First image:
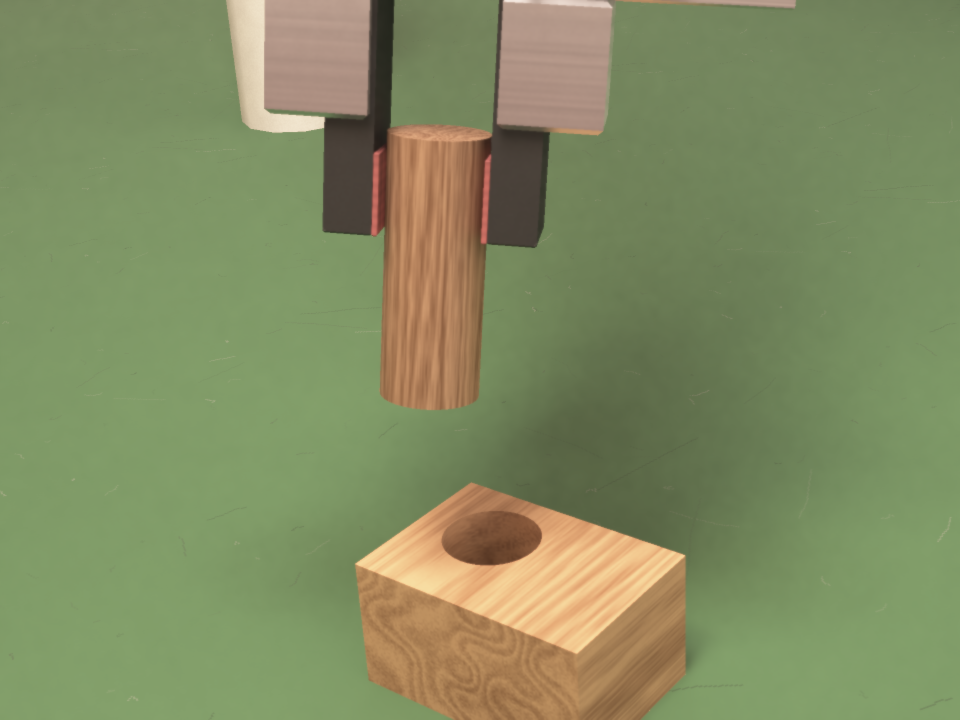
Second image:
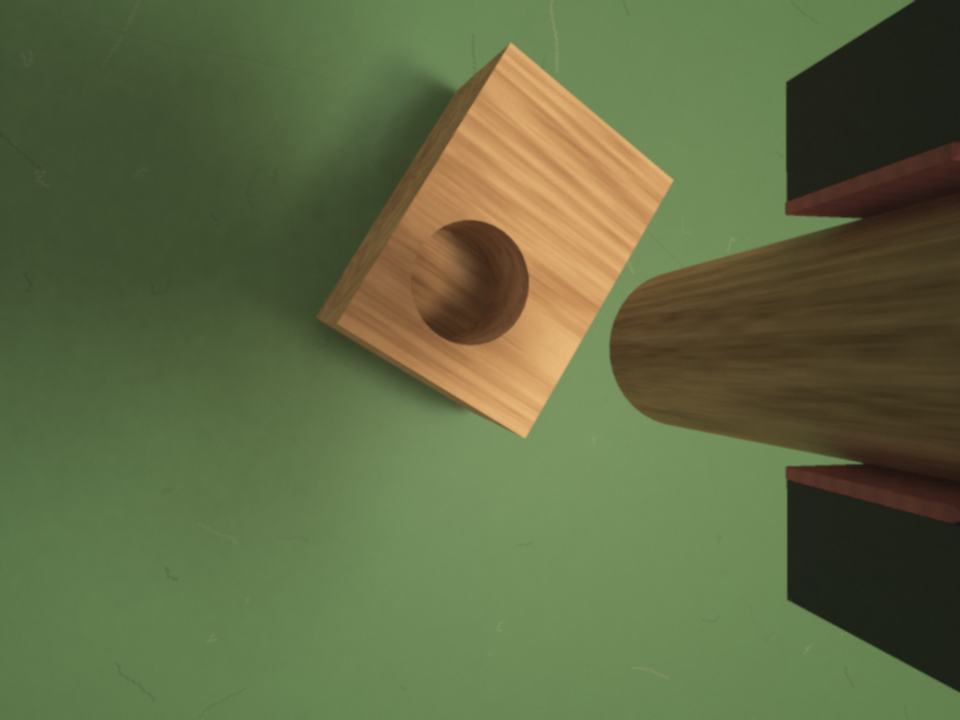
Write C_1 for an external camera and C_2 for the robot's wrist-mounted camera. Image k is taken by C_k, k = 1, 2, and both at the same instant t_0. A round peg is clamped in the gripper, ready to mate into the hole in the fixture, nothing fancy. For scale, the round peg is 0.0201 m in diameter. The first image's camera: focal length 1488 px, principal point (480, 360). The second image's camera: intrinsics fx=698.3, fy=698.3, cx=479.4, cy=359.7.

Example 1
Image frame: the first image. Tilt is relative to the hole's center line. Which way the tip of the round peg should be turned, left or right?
It should be turned to the right.
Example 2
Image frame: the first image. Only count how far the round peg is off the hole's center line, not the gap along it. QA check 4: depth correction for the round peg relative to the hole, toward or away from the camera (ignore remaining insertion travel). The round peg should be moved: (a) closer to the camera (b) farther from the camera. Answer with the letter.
b
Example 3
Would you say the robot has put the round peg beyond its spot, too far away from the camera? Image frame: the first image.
No
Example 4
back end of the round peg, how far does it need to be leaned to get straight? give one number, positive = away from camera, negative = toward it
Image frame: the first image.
-8°
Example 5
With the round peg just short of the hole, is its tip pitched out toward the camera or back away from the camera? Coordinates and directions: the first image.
Out toward the camera
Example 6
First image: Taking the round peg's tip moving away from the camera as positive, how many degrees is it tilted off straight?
-8°
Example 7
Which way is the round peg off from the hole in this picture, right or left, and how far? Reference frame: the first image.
Left, 11 mm
